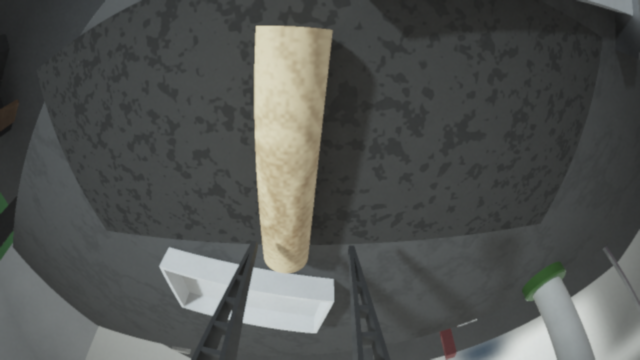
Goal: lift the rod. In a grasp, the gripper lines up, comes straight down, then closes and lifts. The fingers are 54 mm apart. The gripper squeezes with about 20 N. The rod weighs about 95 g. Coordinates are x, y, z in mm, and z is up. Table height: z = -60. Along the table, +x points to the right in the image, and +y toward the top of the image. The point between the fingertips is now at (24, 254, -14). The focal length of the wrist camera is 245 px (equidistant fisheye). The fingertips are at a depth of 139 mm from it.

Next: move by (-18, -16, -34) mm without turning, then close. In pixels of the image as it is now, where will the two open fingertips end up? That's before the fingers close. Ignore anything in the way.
(248, 221) and (319, 225)

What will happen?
It's held firmly, and lifts cleanly.
